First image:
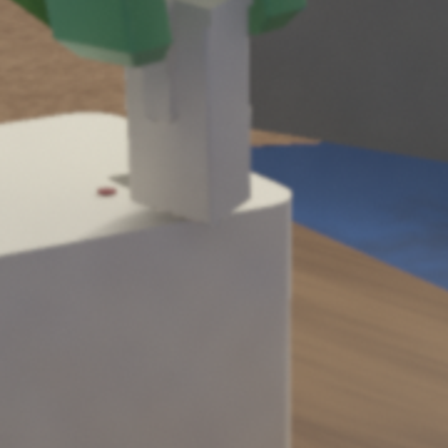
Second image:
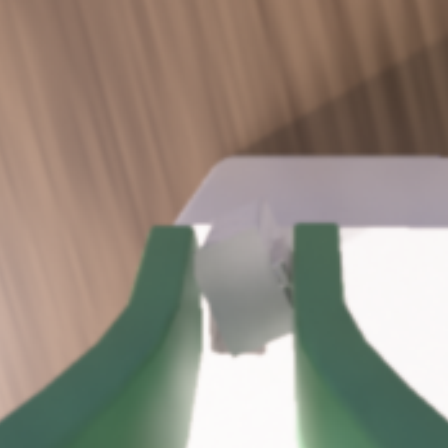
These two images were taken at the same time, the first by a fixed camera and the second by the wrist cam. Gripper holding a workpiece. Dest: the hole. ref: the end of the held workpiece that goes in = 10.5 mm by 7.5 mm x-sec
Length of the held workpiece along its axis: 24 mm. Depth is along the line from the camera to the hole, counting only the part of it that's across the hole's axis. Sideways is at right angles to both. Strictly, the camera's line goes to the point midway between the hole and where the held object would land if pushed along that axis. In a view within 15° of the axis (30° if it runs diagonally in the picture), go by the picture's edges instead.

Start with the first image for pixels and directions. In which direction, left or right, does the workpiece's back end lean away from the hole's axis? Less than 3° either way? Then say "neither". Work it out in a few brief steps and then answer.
Tip at (190, 200)
20 mm back along its center line: (185, 21)
If it were straight, that would be at (189, 9)
The difference has a component of 4.8 px left
At about 10.12 px/mm, that's 4.8 / 10.12 = 0.5 mm
Its back end leans asin(0.5 / 20) = 1° that way, so its tip points right
Final answer: neither
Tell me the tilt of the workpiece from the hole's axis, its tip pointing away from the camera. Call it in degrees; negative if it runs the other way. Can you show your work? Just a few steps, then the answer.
If it were straight, the workpiece would be seen about 73° from end-on
It's seen about 63° from end-on
Its back end leans 73 - 63 = 10° toward the camera, so its tip points away from the camera
Final answer: 10
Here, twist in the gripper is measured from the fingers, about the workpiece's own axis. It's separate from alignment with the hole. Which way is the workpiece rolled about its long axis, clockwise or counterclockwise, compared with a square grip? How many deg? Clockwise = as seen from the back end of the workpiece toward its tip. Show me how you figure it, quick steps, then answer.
Across its tip, its midline runs from (148, 188) to (233, 213)
Square in the fingers, that would run from (163, 181) to (218, 220)
So it's rolled about 23° counterclockwise
Final answer: counterclockwise, 23°
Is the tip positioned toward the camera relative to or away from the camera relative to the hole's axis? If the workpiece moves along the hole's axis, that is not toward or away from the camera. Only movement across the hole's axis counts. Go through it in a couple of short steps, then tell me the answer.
The first image: tip at (190, 200), hole at (161, 184)
The second image: tip at (254, 245), hole at (236, 317)
Let g be the gap along the axis, d the offset away from the first image's camera, and s the offset to the right in the first image
s ≈ 3.0 mm
In the first image it looks -1.7 mm out along the axis: 0.96 g + 0.28 d = -1.7
In the second image it looks -9.1 mm out along the axis: 0.44 g + 0.89 d - 0.12 s = -9.1
Solving: g = 1.3 mm, d = -10.5 mm
Final answer: toward
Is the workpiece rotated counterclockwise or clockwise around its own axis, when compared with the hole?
counterclockwise
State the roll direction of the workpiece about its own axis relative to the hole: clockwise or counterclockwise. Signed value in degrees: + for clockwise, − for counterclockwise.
-23
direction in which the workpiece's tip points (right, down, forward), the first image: [-0.03, 0.88, 0.48]
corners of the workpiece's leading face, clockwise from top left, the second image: (210, 219), (264, 196), (297, 271), (244, 294)
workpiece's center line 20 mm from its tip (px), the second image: (245, 283)
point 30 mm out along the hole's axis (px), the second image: (186, 436)
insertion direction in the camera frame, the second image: [0.15, -0.25, 0.96]
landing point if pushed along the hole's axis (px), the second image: (255, 242)
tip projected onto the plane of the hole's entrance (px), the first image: (190, 212)
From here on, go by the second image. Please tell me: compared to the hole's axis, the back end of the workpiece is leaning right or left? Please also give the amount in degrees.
right, 3°
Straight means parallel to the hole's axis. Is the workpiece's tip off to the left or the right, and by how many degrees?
The left, 3°
